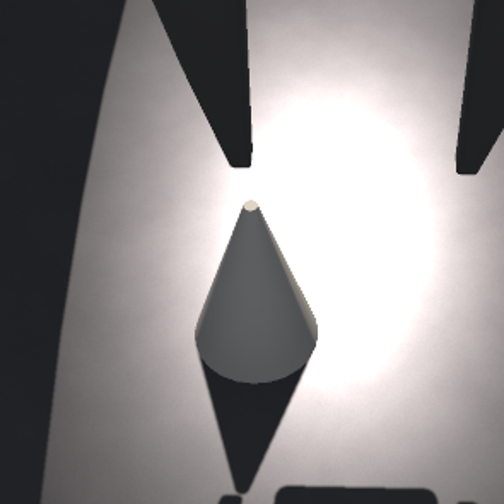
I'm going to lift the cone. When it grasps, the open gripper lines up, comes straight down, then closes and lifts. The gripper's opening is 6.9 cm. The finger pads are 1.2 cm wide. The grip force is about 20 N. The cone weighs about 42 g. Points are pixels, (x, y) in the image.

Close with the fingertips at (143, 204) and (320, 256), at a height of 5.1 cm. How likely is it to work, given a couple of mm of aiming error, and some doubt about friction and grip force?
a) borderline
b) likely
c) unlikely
a
